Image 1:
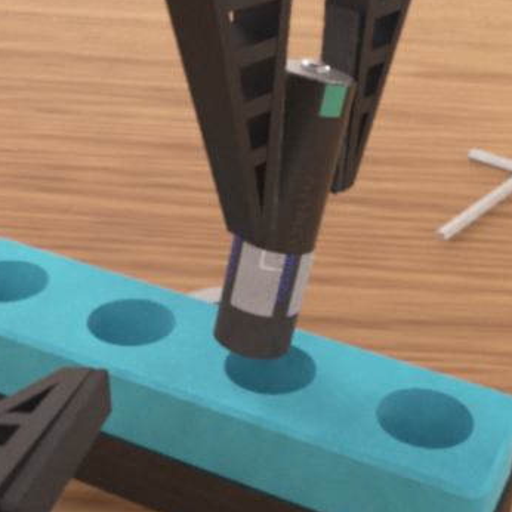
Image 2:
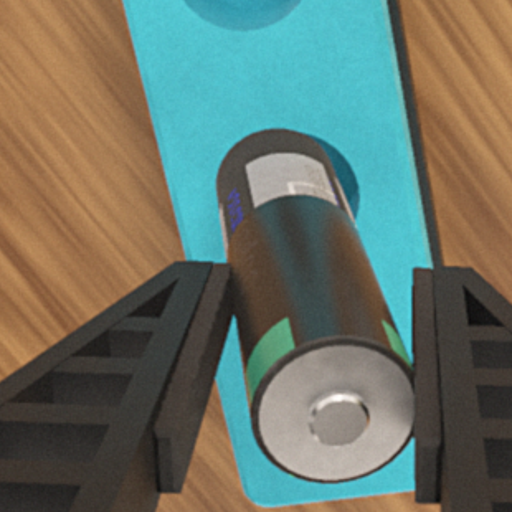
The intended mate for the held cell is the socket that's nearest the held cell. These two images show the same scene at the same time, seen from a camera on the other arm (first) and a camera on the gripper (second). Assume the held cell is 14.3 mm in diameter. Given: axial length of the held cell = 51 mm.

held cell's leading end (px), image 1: (251, 341)
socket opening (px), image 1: (270, 366)
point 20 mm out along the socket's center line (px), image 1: (276, 272)
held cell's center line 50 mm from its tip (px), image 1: (314, 70)
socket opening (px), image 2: (291, 197)
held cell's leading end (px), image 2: (274, 182)
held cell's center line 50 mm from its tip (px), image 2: (337, 414)
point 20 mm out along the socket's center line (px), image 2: (275, 260)
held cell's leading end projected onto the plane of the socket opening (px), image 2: (278, 170)
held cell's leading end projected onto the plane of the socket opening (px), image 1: (250, 363)
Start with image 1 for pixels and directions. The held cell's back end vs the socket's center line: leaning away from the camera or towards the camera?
away
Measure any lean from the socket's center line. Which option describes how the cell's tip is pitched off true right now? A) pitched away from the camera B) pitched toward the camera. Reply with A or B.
B
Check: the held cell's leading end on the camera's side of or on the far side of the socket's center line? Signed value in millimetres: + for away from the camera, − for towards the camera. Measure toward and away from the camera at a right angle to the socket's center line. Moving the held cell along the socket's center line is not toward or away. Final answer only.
0.8
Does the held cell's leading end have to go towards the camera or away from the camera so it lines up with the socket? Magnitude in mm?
towards, 0.8 mm
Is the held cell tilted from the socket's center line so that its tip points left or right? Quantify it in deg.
left, 9°
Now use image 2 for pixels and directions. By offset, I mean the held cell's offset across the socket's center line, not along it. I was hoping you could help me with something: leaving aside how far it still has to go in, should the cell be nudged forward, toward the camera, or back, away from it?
back
